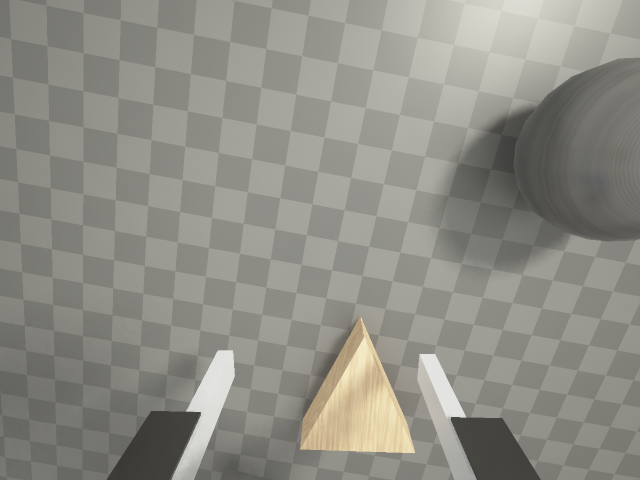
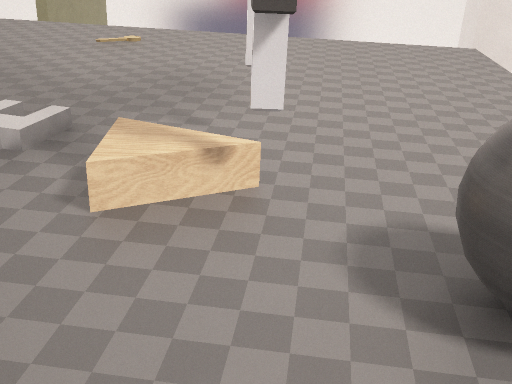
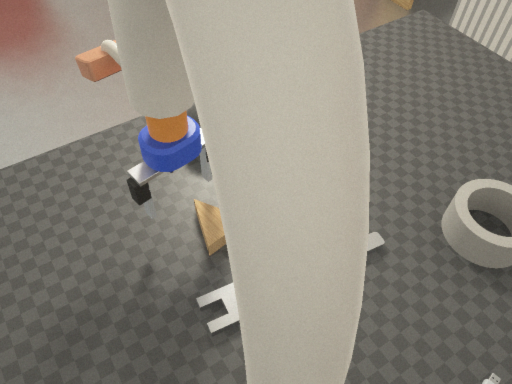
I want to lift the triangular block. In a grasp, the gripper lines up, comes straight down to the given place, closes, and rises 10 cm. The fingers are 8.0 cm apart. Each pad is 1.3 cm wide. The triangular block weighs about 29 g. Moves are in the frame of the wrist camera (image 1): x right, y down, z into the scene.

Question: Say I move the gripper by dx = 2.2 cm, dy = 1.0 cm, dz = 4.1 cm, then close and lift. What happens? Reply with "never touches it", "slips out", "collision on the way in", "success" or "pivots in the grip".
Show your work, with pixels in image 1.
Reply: Open fingertips: [291, 354] and [437, 356]
Their height above the table: 0.7 cm
Way in: clear.
The fingers overlap it by 1.5 cm from their tips.
Width at the pads: 2.2 cm
Once gripped, the pads press on it about 25° from head-on.
Weight: about 29 g
Center of mass: [357, 401], 2.6 cm horizontally from the middle of where it's gripped
The pads can hold that.
Answer: success

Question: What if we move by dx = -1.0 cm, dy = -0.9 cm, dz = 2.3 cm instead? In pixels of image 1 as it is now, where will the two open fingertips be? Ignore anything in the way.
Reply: [225, 327] and [385, 330]

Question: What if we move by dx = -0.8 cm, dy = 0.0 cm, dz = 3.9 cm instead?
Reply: [236, 337] and [383, 339]
